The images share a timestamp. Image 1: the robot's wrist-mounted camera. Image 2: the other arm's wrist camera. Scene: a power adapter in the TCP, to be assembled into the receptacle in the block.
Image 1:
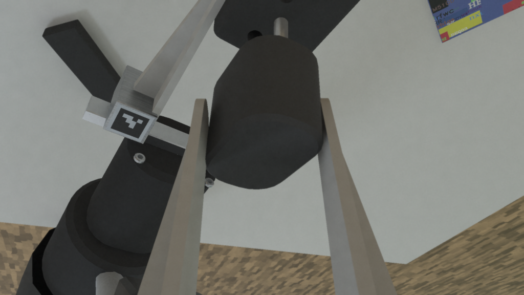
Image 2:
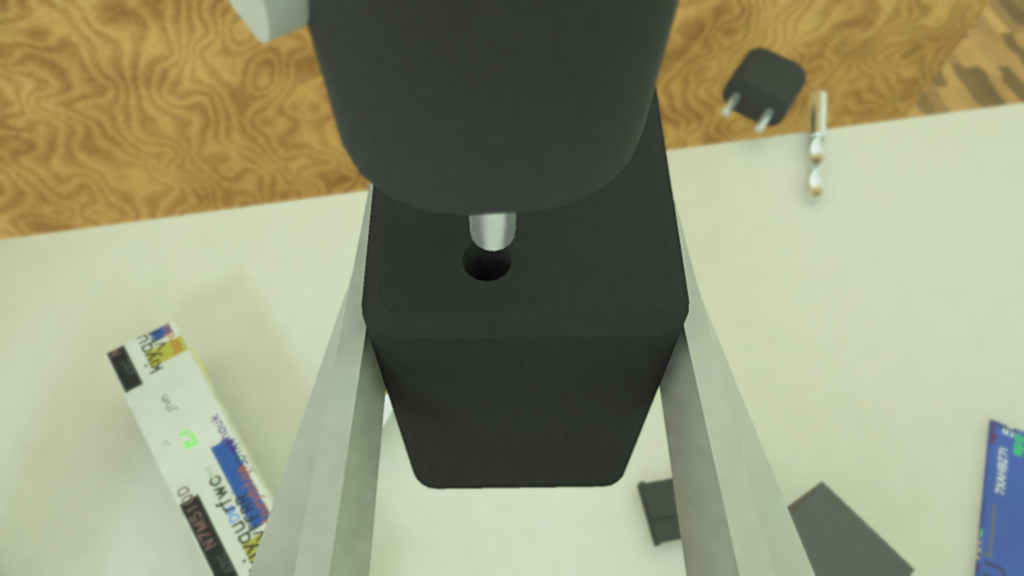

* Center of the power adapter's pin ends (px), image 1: (265, 42)
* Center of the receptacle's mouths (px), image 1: (270, 17)
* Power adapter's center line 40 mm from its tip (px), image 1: (261, 142)
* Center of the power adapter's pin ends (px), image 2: (486, 153)
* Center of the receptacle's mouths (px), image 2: (487, 192)
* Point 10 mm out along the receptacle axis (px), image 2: (485, 133)
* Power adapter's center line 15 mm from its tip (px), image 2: (485, 51)
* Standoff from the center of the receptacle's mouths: 10.4 mm
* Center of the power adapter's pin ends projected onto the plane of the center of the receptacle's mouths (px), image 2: (488, 214)
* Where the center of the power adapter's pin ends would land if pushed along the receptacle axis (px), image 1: (265, 24)

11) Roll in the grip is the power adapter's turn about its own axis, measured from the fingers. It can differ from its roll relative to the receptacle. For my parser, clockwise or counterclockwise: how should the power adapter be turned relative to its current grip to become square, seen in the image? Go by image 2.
counterclockwise

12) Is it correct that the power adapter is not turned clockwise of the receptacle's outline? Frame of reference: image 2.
Yes

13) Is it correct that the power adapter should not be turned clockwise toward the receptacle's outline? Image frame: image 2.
No

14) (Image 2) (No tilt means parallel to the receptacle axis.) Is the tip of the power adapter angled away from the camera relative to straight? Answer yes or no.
yes

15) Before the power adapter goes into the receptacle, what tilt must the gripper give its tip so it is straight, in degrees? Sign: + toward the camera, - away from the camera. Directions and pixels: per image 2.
+6°

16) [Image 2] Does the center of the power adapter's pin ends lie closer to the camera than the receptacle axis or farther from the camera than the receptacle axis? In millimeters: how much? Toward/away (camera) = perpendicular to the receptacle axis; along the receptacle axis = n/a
Closer, 3.3 mm

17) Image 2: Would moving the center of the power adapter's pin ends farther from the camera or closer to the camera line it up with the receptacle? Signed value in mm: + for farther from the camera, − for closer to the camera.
3.3

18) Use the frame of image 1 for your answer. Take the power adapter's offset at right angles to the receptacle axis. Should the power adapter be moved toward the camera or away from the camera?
toward the camera

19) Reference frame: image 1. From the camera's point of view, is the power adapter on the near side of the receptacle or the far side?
The far side.
